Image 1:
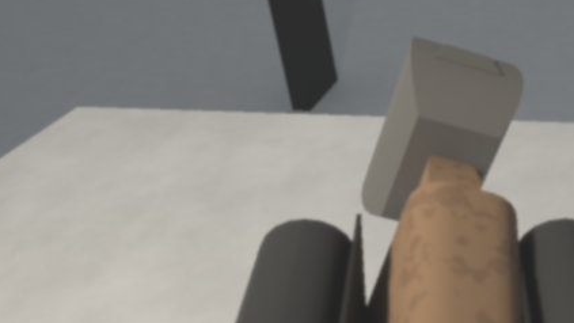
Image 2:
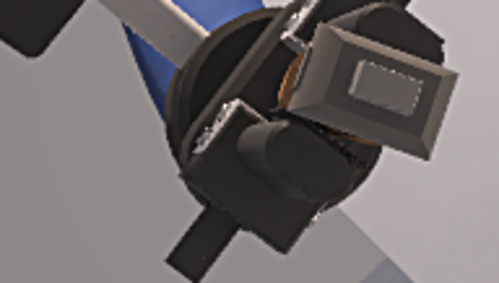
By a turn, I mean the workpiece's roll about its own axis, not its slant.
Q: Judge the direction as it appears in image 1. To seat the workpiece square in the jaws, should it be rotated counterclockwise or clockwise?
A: Counterclockwise

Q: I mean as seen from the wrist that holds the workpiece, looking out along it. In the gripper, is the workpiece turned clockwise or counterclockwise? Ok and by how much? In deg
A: Clockwise, 18°

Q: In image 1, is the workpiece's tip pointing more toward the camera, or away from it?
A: Away
